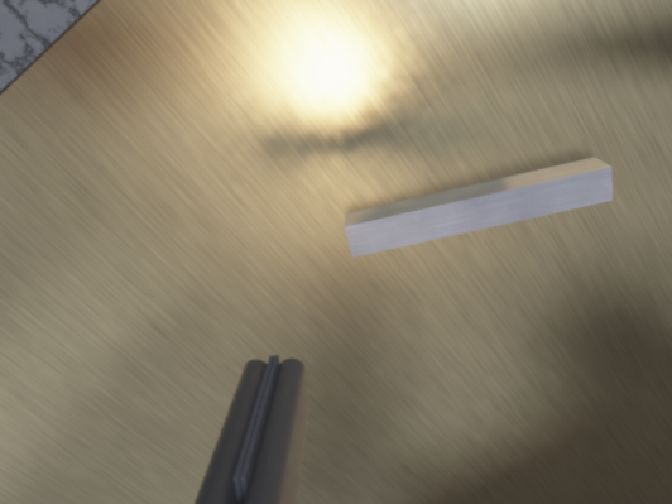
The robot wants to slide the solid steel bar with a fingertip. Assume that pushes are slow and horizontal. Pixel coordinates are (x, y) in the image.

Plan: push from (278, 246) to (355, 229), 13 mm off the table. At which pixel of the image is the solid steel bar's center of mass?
(473, 207)

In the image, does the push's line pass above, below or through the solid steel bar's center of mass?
Through it

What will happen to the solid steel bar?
It slides along with almost no turn.
